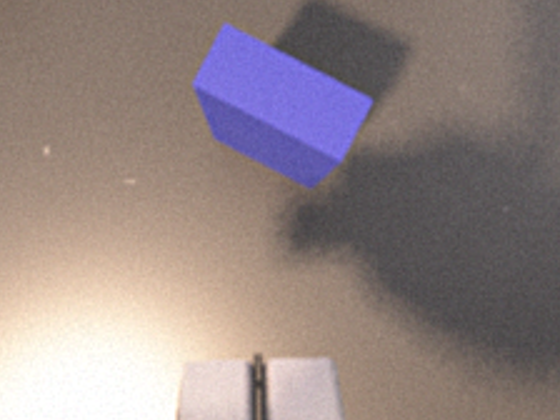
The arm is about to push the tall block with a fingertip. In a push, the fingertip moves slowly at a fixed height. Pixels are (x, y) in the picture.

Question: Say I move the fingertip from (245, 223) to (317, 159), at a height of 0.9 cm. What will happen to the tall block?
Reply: It slides, and turns counterclockwise by about 35° (seen from above).
